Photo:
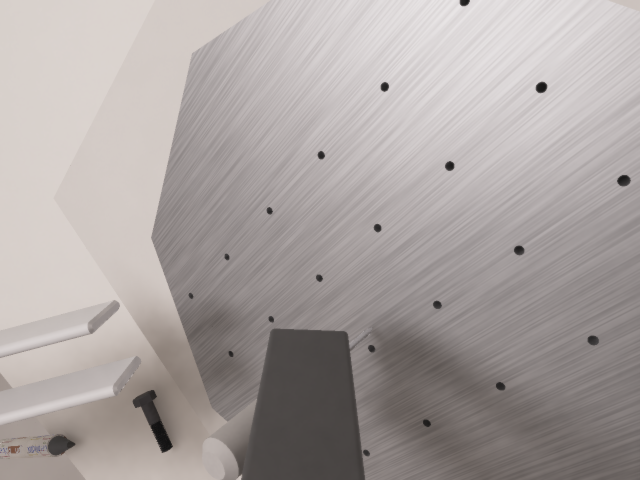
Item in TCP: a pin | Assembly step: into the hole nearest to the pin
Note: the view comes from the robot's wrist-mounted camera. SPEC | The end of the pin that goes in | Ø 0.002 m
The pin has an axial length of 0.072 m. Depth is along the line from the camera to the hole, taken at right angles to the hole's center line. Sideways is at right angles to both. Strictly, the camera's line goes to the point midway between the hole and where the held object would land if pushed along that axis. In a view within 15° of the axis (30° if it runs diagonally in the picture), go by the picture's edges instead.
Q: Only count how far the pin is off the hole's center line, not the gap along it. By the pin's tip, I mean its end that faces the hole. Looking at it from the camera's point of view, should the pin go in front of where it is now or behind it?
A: behind

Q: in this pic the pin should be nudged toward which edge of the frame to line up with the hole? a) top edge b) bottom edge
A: b

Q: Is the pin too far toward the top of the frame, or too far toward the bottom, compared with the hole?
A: Too far toward the top

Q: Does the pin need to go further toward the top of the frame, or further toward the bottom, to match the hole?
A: Further toward the bottom

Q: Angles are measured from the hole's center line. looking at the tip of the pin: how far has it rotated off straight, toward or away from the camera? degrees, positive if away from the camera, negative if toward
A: -3°

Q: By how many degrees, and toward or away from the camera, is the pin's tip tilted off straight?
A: 3 degrees, toward the camera.

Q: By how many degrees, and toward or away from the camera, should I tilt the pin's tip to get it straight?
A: 3 degrees, away from the camera.
